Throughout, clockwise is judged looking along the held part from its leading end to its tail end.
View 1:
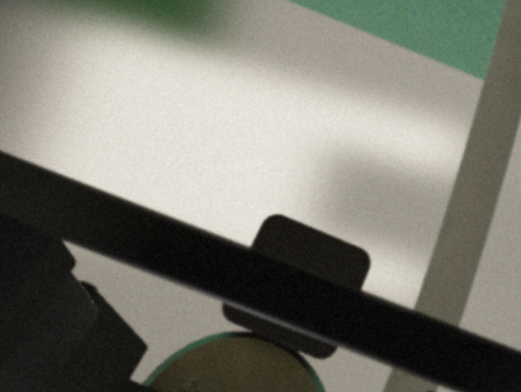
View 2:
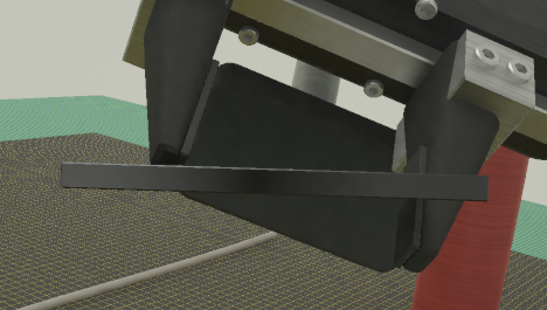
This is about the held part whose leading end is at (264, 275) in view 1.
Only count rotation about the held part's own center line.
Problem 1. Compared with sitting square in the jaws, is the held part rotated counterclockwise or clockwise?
Counterclockwise
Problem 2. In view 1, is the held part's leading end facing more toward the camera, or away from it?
Away
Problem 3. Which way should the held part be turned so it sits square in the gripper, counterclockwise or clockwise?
Clockwise
